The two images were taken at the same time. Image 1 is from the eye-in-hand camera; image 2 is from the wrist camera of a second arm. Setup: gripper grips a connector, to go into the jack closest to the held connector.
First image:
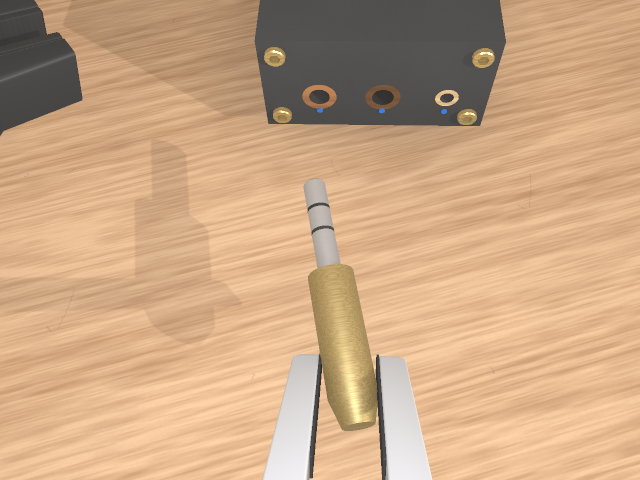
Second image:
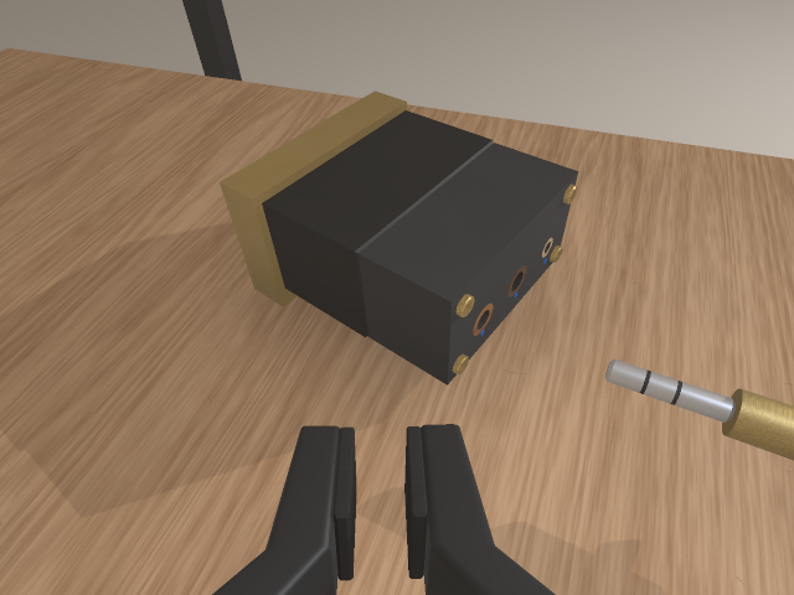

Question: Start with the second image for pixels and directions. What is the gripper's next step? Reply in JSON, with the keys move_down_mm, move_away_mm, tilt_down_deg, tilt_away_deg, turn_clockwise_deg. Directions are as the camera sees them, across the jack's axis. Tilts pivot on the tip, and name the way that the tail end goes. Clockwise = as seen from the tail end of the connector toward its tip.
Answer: {"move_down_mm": 3.8, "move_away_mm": 4.5, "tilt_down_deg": 9, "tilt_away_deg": -7, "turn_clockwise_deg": 0}
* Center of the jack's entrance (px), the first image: (319,96)
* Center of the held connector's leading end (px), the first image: (313,182)
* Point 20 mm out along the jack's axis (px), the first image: (316,145)
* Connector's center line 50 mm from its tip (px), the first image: (343,346)
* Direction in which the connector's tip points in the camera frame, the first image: [-0.16, -0.86, 0.48]
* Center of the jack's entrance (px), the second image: (483,319)
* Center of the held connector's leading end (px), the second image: (607,369)
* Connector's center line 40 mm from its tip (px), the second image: (778,427)
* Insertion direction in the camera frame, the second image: [-0.78, -0.43, 0.45]
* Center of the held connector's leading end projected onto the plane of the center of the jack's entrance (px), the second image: (484,306)
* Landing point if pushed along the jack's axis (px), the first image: (319,84)
